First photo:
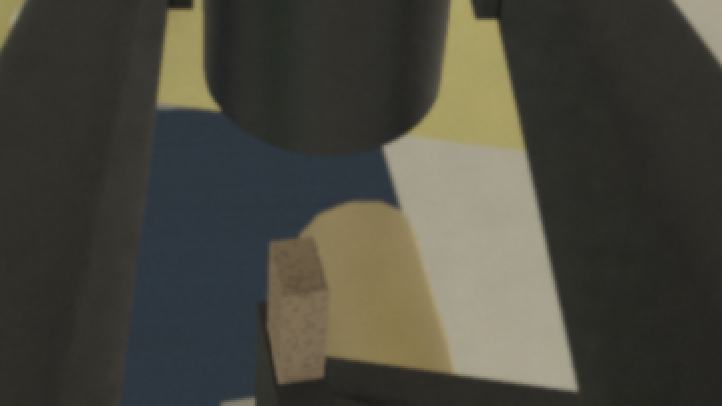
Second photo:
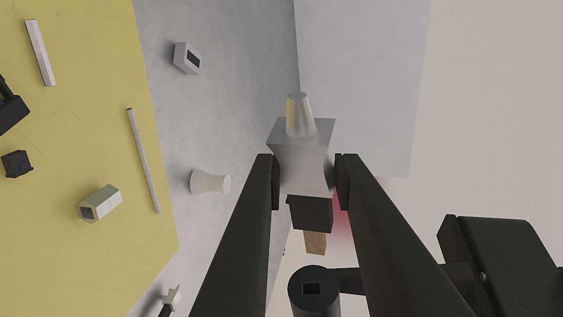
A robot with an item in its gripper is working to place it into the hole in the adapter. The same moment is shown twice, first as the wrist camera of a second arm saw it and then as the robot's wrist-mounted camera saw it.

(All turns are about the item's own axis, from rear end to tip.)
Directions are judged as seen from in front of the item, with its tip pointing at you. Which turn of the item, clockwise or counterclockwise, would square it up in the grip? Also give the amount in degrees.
clockwise, 14 degrees

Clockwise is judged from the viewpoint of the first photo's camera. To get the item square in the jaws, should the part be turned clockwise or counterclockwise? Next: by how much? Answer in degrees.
clockwise, 14 degrees

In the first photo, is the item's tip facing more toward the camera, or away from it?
toward

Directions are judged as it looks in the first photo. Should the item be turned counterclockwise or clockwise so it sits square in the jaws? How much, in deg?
clockwise, 14 degrees

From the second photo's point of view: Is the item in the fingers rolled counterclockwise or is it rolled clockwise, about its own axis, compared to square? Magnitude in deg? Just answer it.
clockwise, 14 degrees
